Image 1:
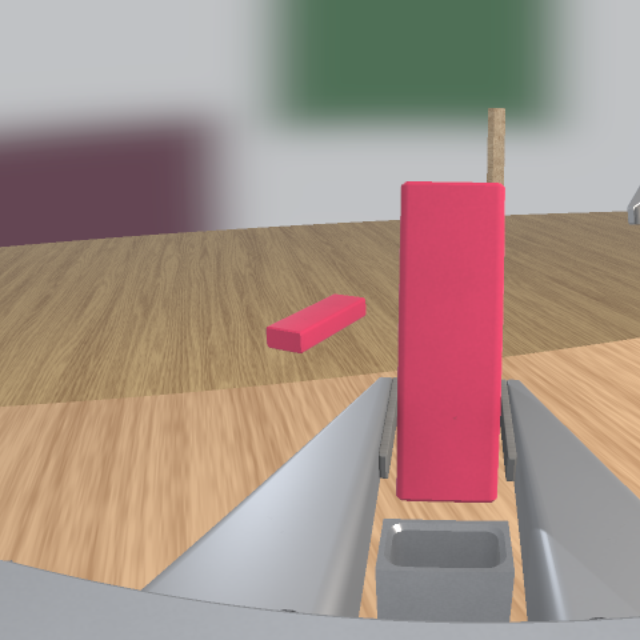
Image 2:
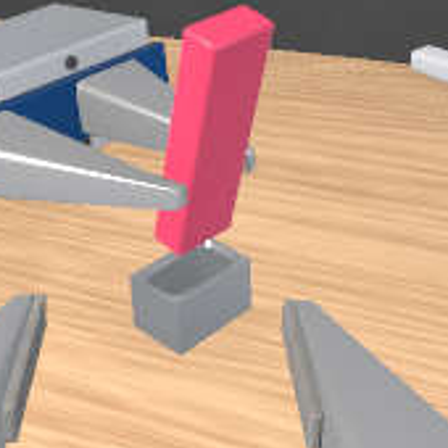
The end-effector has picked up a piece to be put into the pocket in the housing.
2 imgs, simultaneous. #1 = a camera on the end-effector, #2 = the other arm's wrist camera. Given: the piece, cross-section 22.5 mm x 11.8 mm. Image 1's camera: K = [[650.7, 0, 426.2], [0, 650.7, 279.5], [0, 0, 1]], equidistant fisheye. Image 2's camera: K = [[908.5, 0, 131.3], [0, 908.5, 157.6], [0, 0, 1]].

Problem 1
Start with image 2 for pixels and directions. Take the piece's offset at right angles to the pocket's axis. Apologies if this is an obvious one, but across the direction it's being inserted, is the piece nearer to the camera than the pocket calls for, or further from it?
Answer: nearer
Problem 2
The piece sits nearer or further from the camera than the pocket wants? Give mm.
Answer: Nearer, 1.2 mm.
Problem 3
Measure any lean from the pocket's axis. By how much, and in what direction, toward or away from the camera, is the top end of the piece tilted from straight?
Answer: 10° toward the camera
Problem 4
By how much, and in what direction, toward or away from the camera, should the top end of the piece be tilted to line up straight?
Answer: 10° away from the camera
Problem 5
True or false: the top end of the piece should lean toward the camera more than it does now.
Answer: False
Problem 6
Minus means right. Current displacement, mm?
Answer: -1.1 mm
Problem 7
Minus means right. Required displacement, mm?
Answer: 1.1 mm
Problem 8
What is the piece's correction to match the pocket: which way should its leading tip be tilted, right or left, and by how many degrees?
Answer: Right, 10 degrees
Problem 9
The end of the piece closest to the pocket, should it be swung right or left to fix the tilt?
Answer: It should be swung right.
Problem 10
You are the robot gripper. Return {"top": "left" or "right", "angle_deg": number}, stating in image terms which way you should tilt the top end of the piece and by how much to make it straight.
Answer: {"top": "left", "angle_deg": 10}
